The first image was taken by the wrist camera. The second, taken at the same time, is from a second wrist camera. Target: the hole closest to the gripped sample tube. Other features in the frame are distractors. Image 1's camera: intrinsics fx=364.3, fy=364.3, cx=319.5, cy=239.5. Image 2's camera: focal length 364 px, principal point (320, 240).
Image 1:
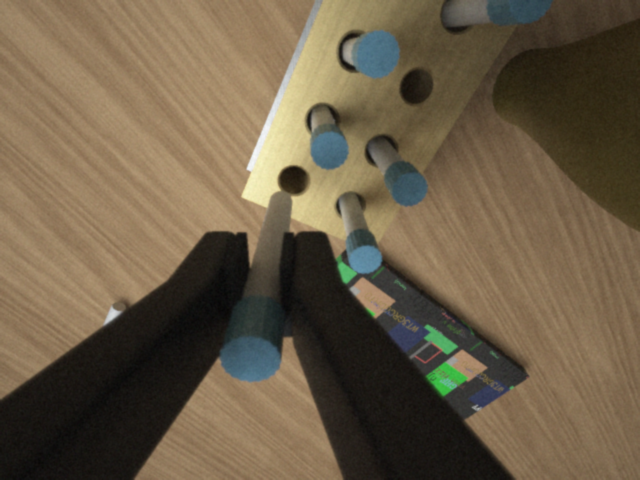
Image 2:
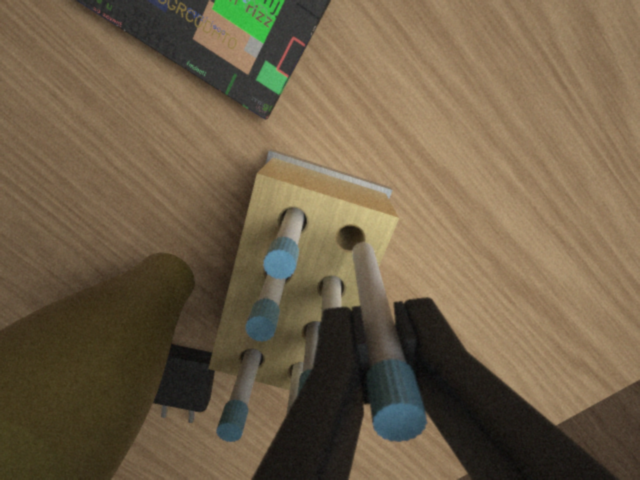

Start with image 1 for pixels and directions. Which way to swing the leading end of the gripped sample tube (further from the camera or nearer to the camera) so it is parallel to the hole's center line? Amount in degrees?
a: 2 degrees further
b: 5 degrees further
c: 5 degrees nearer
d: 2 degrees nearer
d
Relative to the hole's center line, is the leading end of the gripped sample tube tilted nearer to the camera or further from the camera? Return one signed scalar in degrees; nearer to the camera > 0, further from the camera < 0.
-2
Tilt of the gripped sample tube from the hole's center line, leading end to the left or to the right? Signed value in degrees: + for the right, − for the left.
1
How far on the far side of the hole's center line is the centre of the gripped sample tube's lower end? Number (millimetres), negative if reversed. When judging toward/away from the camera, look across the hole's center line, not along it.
1.9
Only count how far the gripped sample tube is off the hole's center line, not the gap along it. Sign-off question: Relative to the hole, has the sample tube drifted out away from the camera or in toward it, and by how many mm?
Out away from the camera, 1.9 mm
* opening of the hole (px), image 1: (294, 181)
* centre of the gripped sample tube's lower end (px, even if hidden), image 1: (281, 201)
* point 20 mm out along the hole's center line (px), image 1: (292, 199)
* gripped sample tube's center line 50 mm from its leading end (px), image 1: (267, 273)
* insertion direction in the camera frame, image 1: [-0.04, -0.47, 0.88]
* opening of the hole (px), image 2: (350, 238)
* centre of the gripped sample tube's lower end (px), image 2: (362, 251)
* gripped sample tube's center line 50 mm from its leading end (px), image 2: (380, 331)
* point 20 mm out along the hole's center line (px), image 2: (352, 257)
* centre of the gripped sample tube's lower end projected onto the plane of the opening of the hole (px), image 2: (359, 234)
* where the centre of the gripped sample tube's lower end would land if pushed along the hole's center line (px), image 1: (283, 184)
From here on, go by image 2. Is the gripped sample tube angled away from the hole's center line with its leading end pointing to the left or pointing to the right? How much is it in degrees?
left, 1 degree
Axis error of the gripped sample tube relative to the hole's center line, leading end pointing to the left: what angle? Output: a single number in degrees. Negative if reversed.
1
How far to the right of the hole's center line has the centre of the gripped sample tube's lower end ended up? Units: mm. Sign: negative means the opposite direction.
4.4
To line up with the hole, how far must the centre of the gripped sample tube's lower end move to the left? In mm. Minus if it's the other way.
4.4
